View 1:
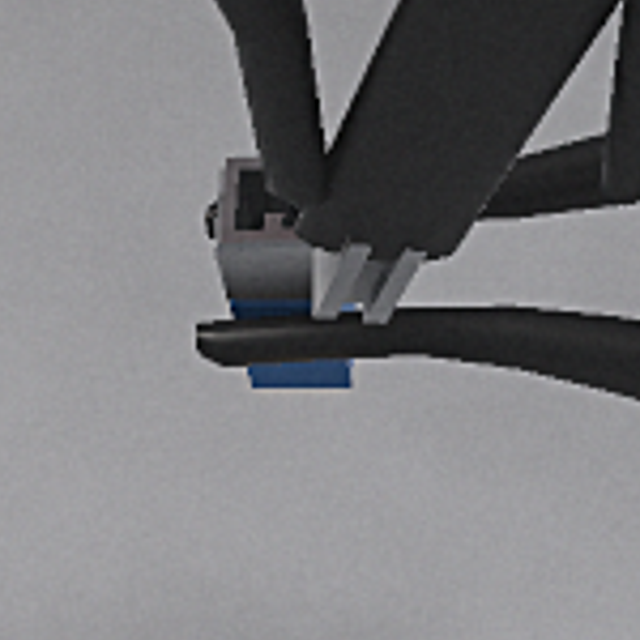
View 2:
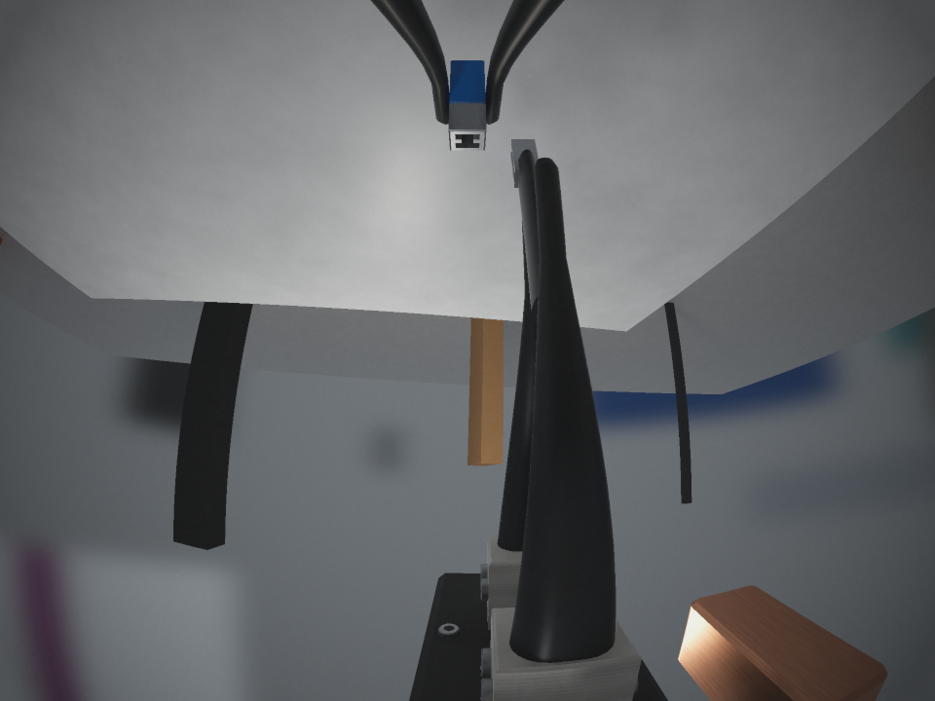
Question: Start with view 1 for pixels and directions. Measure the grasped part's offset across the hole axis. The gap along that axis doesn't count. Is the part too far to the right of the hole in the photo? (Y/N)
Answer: Y

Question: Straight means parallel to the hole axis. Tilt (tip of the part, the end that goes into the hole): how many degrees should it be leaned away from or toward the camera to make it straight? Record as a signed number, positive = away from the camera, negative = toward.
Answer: -4°

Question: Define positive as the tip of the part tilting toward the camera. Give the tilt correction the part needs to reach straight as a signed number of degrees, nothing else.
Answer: 4

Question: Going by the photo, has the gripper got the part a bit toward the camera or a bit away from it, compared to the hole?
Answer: A bit toward the camera, 13.2 mm.

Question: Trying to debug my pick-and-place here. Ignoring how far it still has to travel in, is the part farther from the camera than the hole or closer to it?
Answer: Closer

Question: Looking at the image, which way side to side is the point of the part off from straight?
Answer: Left

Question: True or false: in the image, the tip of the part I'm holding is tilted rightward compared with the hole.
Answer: False
